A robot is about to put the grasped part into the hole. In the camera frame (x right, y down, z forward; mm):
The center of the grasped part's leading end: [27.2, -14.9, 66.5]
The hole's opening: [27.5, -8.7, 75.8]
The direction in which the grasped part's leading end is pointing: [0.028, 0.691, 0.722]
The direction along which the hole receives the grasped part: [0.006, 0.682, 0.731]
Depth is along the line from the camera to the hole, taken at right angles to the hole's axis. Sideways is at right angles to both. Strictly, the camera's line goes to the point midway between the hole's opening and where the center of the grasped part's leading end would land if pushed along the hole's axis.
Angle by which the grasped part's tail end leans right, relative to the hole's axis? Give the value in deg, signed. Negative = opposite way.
-1
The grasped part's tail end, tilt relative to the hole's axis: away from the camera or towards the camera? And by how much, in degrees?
0°
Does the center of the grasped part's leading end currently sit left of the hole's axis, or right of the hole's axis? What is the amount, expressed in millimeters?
0.5 mm right
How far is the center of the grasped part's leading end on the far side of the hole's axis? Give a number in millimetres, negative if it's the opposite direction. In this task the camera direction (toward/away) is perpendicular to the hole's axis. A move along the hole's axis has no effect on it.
-1.7
